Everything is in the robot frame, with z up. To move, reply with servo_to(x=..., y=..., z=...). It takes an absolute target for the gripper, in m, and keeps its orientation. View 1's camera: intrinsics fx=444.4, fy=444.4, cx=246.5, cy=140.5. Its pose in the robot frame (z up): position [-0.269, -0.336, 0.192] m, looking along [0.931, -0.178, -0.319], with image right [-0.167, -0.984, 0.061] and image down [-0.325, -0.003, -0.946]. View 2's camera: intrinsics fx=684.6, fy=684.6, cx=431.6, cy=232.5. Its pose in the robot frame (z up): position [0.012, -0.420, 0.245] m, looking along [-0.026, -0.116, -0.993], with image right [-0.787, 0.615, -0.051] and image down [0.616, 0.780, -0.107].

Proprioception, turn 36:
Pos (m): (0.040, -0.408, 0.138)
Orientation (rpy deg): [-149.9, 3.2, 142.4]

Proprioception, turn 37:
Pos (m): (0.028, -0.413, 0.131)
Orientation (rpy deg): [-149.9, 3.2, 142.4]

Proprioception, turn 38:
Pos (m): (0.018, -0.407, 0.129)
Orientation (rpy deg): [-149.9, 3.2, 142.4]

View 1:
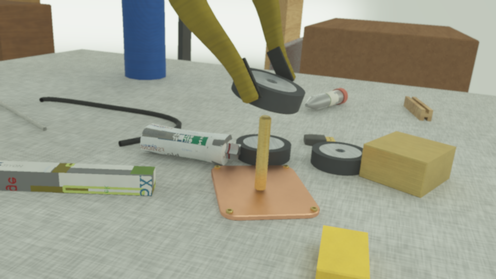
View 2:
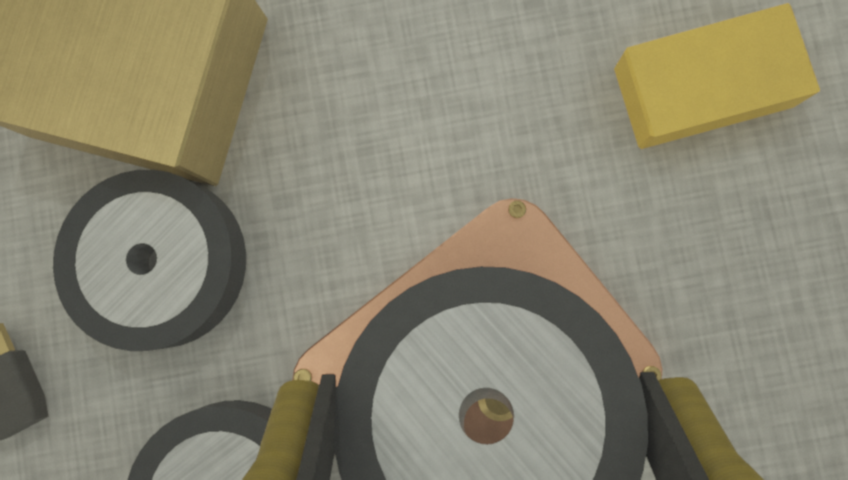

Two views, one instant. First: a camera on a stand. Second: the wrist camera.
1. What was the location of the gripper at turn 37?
(0.028, -0.413, 0.131)

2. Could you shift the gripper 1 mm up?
servo_to(x=0.018, y=-0.407, z=0.130)
